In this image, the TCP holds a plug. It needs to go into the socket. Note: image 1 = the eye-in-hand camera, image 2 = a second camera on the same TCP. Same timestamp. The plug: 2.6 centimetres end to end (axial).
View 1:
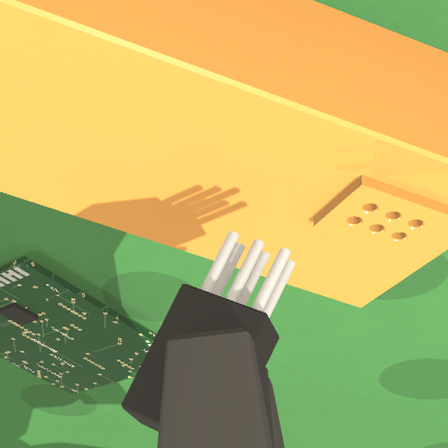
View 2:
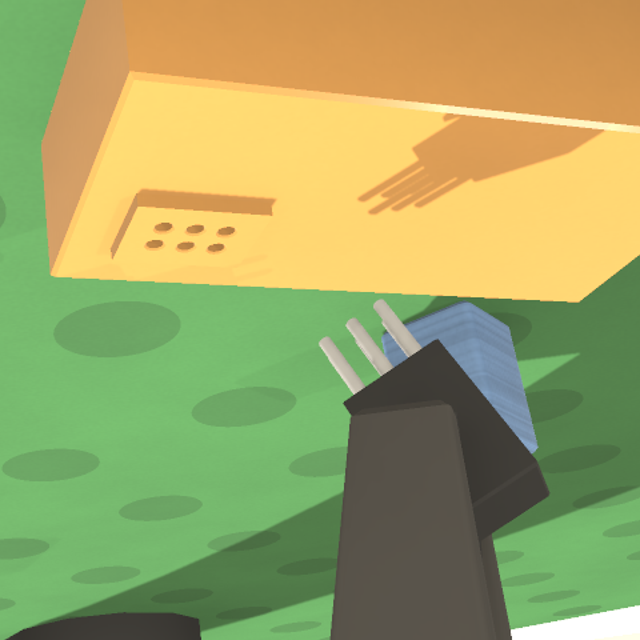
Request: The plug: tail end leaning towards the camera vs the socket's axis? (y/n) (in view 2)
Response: yes
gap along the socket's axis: 10 mm
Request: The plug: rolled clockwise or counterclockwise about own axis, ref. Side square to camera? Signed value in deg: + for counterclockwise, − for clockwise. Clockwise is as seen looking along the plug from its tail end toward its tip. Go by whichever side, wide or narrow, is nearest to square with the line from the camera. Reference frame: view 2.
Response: -4
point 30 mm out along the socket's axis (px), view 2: x=224, y=507
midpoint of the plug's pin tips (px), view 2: x=356, y=330
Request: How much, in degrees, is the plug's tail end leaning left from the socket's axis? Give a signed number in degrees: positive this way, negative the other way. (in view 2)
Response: -21
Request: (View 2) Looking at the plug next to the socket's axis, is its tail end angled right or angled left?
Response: right
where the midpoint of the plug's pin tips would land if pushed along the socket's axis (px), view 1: x=266, y=181
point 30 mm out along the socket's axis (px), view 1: x=385, y=430
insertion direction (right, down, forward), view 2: [-0.11, -0.92, 0.38]
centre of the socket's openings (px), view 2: x=190, y=238
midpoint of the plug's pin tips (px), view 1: x=262, y=247
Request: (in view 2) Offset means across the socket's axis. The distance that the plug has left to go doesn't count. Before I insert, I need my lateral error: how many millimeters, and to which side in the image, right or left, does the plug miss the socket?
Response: 16 mm, right
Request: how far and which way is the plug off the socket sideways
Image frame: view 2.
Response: 16 mm right
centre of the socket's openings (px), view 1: x=384, y=222
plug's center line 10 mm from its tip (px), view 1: x=227, y=317
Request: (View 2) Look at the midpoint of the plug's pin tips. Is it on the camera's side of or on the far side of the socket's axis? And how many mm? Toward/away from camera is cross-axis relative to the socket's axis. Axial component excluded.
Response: 8 mm to the far side
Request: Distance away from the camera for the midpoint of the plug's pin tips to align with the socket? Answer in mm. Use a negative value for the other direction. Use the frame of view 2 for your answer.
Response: -8
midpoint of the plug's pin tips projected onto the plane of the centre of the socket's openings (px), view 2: x=341, y=248
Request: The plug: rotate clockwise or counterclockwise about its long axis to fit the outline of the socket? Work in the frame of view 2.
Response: clockwise
